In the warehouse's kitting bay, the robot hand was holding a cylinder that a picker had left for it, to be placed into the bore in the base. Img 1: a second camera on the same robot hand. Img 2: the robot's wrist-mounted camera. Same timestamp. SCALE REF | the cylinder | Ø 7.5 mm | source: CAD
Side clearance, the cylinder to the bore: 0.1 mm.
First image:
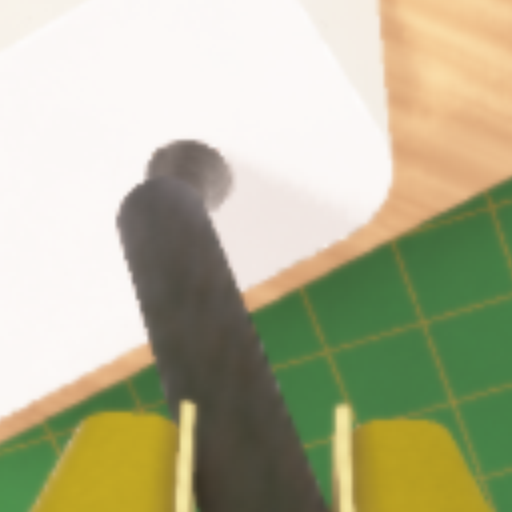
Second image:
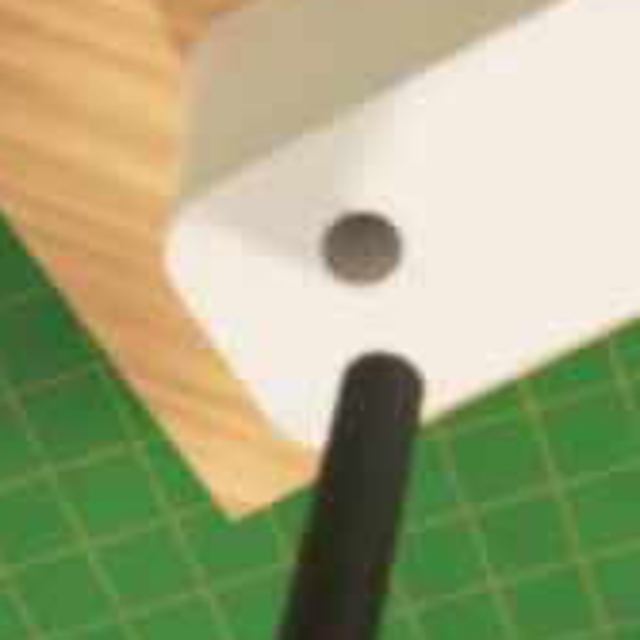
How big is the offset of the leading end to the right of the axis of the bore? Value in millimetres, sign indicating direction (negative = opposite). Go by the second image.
0.9

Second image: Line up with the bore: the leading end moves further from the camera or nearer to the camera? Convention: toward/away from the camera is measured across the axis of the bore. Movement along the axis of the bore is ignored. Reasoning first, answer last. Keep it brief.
The second image: leading end at (383, 384), bore at (362, 249)
The first image: leading end at (162, 221), bore at (187, 180)
Let g be the gap along the axis, d the offset away from the second image's camera, and s the offset to the right in the second image
s ≈ 0.9 mm
In the second image it looks 11.7 mm out along the axis: 0.43 g + 0.91 d - 0.01 s = 11.7
In the first image it looks 3.4 mm out along the axis: 0.46 g - 0.87 d + 0.15 s = 3.4
Solving: g = 16.6 mm, d = 5.0 mm
Final answer: Nearer

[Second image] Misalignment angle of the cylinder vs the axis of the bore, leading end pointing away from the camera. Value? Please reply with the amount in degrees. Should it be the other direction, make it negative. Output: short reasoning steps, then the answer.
If it were straight, the cylinder would be seen about 29° from end-on
It's seen about 38° from end-on
Its back end leans 38 - 29 = 9° further from the camera, so its leading end points nearer to the camera
Final answer: -9

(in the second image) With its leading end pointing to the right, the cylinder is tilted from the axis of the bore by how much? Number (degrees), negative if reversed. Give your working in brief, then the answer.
Leading end at (383, 384)
30 mm back along its center line: (330, 625)
If it were straight, that would be at (397, 581)
The difference has a component of 70.9 px to the left
At about 13.45 px/mm, that's 70.9 / 13.45 = 5.3 mm
Its back end leans asin(5.3 / 30) = 10° that way, so its leading end points to the right
Final answer: 10
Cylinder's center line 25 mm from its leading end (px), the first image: (203, 339)
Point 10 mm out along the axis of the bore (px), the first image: (183, 236)
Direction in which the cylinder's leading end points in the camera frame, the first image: [-0.15, -0.46, 0.88]
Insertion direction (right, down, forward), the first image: [0.01, -0.59, 0.80]
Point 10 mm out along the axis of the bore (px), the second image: (365, 297)
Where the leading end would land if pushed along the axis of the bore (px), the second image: (376, 298)
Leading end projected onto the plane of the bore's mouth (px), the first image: (170, 128)

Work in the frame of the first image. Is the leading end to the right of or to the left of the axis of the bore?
Left

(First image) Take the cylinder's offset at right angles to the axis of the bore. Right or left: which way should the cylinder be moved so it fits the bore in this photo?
right
